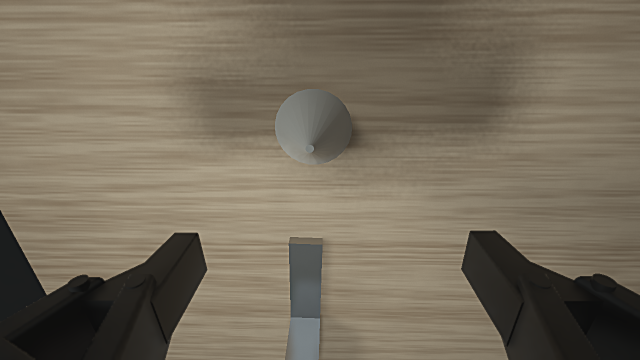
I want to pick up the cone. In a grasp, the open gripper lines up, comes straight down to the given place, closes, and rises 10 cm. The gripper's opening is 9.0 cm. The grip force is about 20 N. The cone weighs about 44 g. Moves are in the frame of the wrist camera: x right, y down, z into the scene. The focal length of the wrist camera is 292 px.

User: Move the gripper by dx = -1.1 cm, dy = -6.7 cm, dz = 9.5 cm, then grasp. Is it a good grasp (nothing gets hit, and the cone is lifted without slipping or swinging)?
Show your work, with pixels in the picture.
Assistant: Open fingertips: [243, 118] and [377, 115]
Their height above the table: 2.7 cm
Way in: clear.
The fingers overlap it by 1.2 cm from their tips.
They meet a corner or a slope.
That's too steep for friction to hold.
Answer: No.
